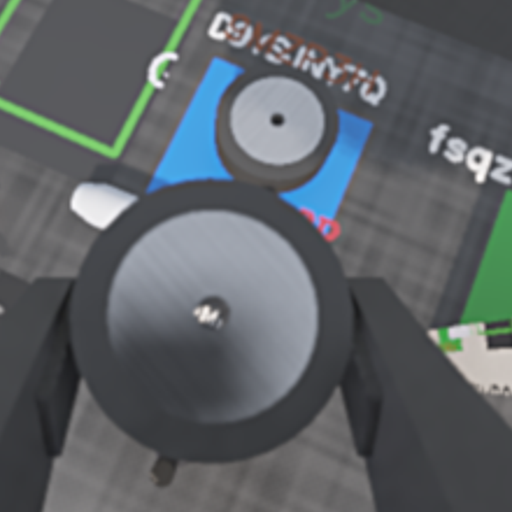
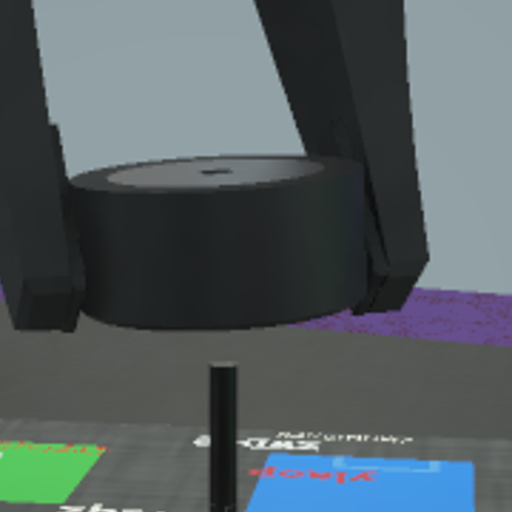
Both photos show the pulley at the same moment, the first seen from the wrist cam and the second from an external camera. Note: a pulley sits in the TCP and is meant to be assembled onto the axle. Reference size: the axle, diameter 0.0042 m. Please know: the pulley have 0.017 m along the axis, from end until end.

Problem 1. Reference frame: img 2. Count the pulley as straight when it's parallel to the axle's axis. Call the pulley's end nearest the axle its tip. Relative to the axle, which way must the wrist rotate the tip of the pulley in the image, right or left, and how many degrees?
Left, 3 degrees
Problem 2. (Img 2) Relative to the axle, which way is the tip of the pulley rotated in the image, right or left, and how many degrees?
Right, 3 degrees
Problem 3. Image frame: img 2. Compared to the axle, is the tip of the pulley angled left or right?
Right.
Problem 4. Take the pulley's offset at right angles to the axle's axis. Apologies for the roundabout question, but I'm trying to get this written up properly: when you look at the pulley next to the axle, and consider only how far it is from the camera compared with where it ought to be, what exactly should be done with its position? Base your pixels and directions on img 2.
Move it farther from the camera
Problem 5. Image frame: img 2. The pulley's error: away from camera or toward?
Toward the camera.
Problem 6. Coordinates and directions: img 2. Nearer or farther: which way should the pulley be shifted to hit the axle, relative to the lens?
Farther
